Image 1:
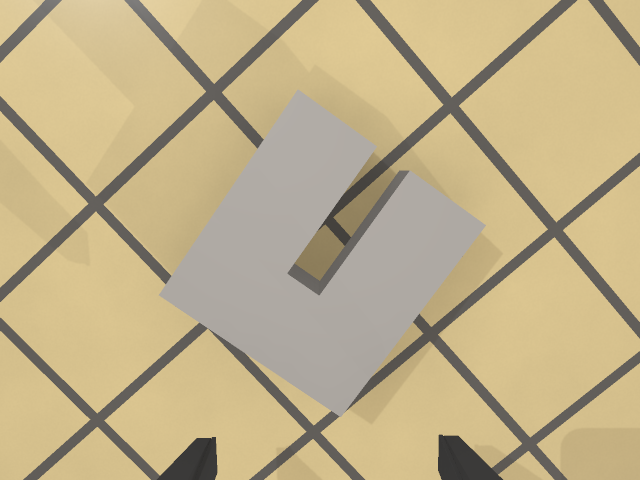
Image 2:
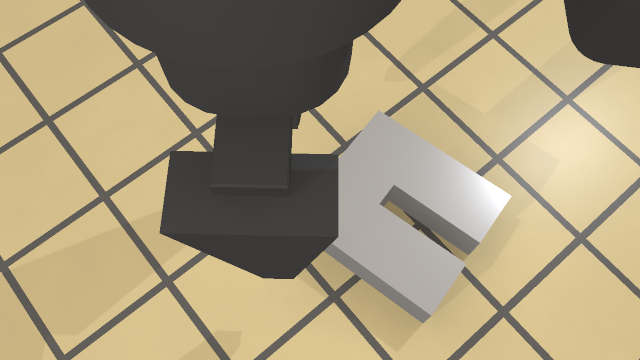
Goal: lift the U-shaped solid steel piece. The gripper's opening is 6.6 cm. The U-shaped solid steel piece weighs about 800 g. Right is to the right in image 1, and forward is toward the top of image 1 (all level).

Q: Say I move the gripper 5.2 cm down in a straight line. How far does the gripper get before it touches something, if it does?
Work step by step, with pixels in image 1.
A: Path of the gripper's tip: [327, 453] to [326, 380]
Height above the table: 3.5 cm to -1.7 cm
After 3.6 cm, a finger hits the table at [417, 384].
Answer: About 3.6 cm
